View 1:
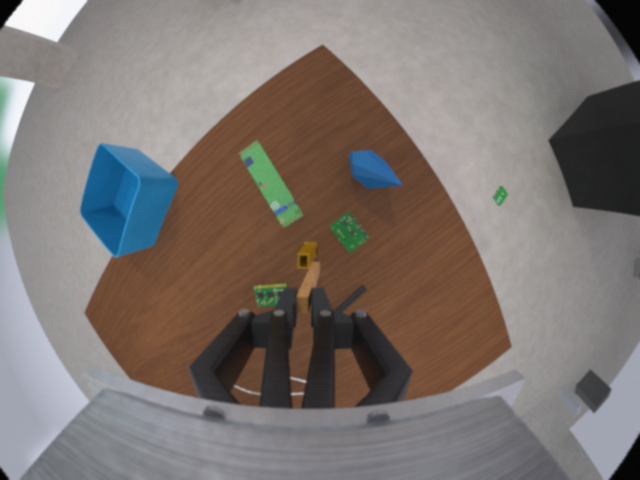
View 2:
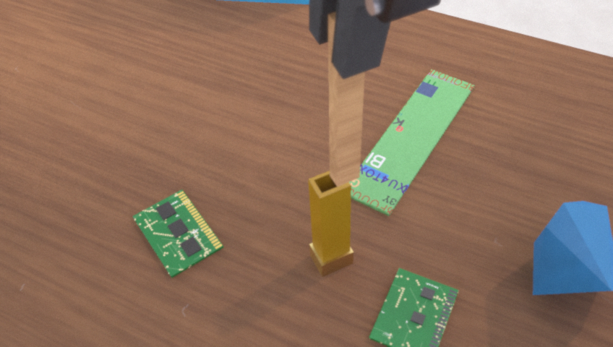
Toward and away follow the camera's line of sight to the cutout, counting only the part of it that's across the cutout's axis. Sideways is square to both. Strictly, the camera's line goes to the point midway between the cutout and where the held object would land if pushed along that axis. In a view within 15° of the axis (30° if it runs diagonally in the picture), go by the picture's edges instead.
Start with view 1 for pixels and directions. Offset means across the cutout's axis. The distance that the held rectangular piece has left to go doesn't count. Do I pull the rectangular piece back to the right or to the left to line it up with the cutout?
left

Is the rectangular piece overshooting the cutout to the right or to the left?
right

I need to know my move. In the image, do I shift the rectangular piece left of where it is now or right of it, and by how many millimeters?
Left of it, 12.5 mm
